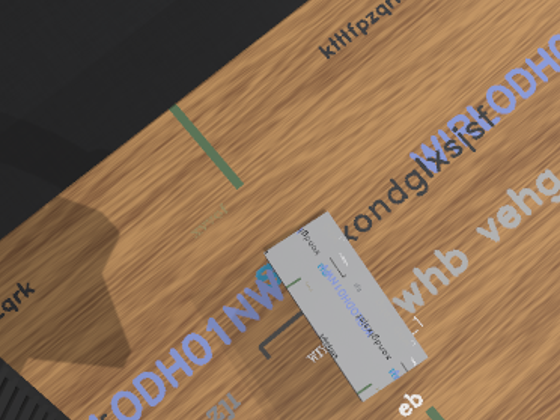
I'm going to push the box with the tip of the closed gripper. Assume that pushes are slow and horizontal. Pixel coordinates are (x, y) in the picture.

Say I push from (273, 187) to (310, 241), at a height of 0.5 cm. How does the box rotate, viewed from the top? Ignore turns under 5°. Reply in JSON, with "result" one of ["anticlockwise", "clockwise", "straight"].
{"result": "straight"}
